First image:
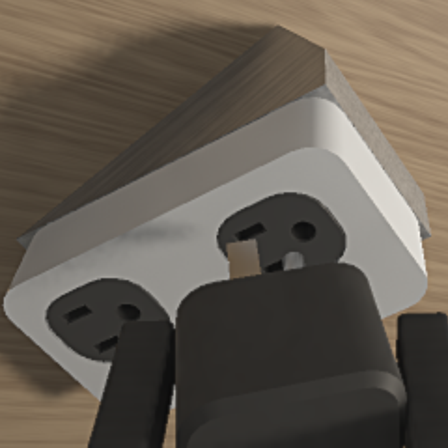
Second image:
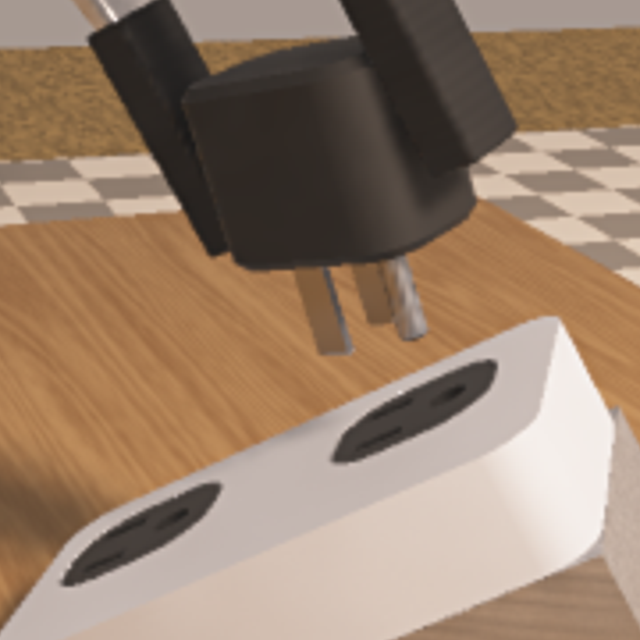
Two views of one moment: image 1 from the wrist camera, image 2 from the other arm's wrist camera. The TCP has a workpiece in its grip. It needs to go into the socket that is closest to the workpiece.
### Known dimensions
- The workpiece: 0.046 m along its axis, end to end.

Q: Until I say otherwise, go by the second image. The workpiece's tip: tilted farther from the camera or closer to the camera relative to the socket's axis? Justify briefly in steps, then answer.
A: If it were straight, the workpiece would be seen about 78° from end-on
It's seen about 74° from end-on
Its back end leans 78 - 74 = 4° closer to the camera, so its tip points farther from the camera
Answer: farther
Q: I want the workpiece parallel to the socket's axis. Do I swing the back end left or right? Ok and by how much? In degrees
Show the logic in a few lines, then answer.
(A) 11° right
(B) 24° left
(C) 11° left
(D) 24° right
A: Tip at (386, 337)
30 mm back along its center line: (331, 157)
If it were straight, that would be at (294, 170)
The difference has a component of 38.2 px right
At about 6.53 px/mm, that's 38.2 / 6.53 = 5.8 mm
Its back end leans asin(5.8 / 30) = 11° that way, so its tip points left
Answer: C
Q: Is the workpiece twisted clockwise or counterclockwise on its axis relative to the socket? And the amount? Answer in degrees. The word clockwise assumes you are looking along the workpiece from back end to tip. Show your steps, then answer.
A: Across its tip, its midline runs from (347, 339) to (425, 336)
Matched to the socket, that would run from (336, 349) to (435, 326)
So it's rolled about 29° clockwise
Answer: 29° clockwise
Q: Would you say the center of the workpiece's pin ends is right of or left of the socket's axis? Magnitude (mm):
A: 1.7 mm right
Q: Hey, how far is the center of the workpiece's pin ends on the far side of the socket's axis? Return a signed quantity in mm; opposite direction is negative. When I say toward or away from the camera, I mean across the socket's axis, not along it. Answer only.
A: 5.3
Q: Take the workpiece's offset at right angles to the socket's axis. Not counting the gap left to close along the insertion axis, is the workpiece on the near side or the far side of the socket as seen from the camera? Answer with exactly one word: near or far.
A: far
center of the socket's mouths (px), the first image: (281, 241)
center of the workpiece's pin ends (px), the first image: (266, 263)
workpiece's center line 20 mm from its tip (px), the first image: (277, 332)
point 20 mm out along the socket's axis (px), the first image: (277, 311)
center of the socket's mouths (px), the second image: (413, 411)
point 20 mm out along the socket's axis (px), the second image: (353, 300)
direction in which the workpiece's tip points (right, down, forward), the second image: [0.27, 0.92, 0.29]
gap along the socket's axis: 11.2 mm
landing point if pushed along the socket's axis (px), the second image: (418, 398)
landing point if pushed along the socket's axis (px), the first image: (269, 226)
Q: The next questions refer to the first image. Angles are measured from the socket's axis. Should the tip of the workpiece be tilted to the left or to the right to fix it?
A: The tip should be tilted to the right.
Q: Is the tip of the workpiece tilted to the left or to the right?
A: The tip is tilted to the left.
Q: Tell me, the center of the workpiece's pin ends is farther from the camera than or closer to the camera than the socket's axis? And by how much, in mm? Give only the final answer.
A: 4.6 mm closer
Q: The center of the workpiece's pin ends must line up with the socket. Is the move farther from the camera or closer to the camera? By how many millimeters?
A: 4.6 mm farther
